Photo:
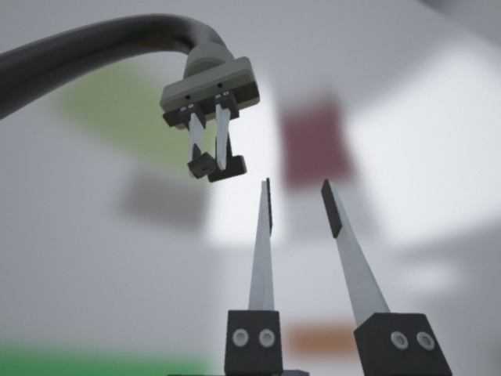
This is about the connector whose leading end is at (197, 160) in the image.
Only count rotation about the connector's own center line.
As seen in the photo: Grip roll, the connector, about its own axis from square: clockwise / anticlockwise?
Anticlockwise
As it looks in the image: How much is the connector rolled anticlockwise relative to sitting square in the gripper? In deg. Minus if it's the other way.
17
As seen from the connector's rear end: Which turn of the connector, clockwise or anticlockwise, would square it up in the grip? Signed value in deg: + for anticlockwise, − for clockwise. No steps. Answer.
17
